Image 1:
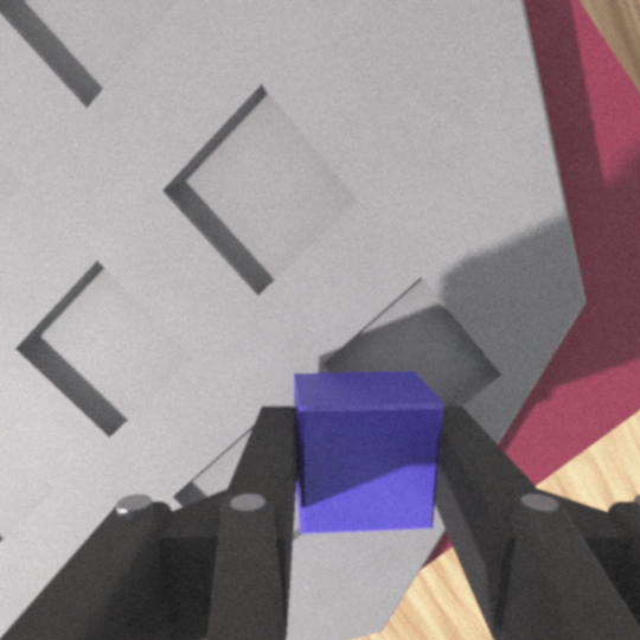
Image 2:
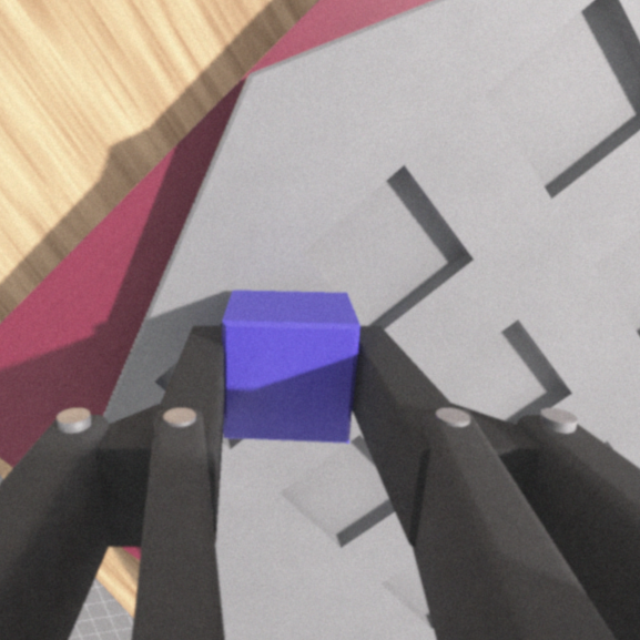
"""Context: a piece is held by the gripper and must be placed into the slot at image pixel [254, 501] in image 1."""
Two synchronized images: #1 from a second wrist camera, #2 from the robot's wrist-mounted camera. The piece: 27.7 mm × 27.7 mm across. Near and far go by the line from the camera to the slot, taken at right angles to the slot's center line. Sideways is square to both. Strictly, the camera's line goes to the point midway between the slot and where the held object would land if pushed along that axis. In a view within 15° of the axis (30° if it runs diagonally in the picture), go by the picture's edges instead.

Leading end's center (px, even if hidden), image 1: [352, 427]
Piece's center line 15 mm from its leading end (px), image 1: [362, 452]
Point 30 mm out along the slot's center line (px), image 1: [235, 565]
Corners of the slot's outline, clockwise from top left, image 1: [172, 496], [255, 422], [337, 506], [253, 573]
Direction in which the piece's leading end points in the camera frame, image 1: [-0.08, -0.35, 0.93]
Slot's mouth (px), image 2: [389, 256]
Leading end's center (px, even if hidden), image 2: [287, 342]
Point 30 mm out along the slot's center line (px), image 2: [433, 295]
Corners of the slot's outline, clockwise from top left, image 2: [302, 252], [404, 164], [474, 259], [375, 336]
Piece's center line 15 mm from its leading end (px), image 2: [287, 366]
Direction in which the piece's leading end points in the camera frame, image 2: [0.08, -0.36, 0.93]
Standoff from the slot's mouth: 3 mm
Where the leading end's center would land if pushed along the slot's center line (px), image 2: [286, 337]
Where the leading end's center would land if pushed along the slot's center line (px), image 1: [351, 423]
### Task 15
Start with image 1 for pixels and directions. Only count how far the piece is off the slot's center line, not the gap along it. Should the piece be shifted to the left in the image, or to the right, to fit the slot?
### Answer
It should be shifted to the left.
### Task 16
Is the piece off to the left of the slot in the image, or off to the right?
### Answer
It's off to the right.
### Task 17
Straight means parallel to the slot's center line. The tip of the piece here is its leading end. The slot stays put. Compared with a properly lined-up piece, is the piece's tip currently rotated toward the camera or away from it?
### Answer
The tip is rotated 1.7° toward the camera.
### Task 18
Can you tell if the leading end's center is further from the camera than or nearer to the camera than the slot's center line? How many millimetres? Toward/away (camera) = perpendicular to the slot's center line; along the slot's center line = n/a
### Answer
24 mm nearer
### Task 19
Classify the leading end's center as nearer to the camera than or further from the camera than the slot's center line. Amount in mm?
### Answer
24 mm nearer
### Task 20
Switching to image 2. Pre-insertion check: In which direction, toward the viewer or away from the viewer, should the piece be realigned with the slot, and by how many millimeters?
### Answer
Toward the viewer, 5 mm
